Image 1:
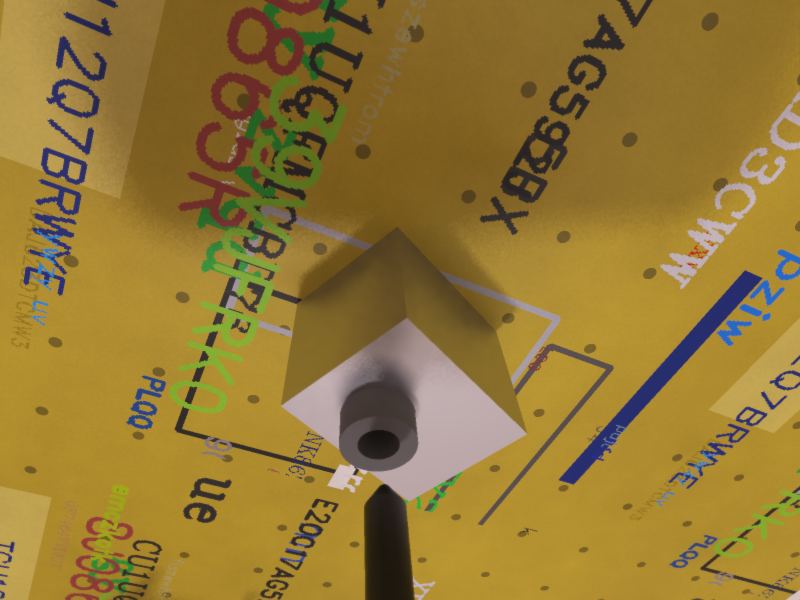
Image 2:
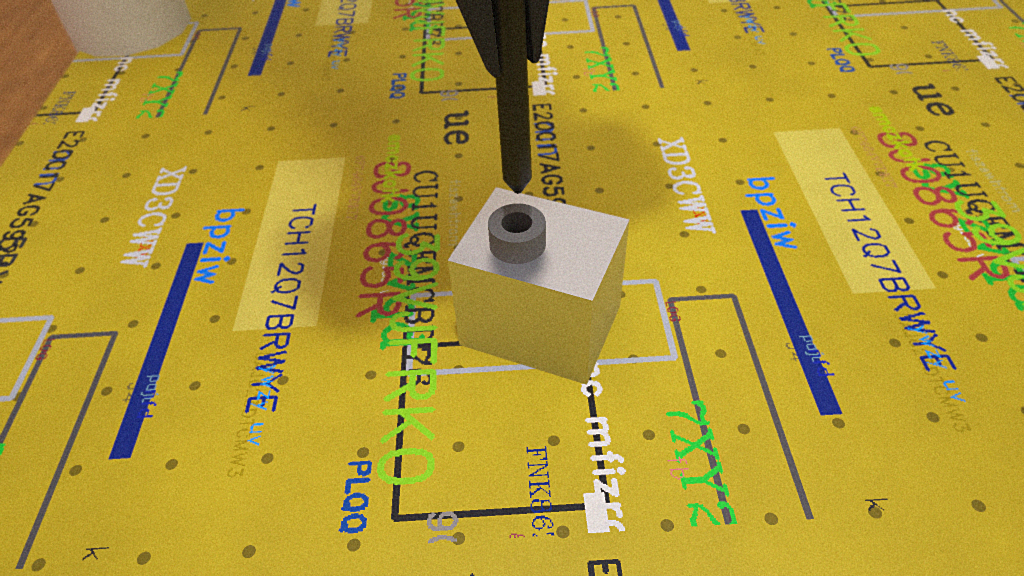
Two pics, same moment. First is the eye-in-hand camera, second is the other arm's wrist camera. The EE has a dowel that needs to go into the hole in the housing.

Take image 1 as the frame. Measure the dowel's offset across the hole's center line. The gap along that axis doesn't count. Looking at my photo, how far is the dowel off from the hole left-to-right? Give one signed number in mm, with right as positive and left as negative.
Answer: +0.8 mm

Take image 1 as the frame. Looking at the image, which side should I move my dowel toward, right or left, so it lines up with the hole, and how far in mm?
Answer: Left, 0.8 mm

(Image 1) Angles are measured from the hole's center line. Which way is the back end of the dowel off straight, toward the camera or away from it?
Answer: Toward the camera, by 3.4°.

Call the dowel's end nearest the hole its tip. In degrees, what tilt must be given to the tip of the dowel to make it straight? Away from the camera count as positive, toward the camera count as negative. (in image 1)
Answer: -3.4°
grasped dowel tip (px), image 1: (384, 488)
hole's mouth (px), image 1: (378, 444)
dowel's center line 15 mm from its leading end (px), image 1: (387, 552)
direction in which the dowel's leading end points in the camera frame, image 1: [-0.06, -0.51, 0.86]
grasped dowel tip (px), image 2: (518, 191)
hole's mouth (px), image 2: (516, 222)
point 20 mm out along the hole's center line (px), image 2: (514, 168)
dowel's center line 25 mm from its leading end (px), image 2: (513, 114)
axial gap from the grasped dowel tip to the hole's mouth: 11.6 mm
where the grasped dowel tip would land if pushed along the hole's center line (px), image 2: (519, 221)
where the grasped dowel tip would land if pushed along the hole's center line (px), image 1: (382, 444)
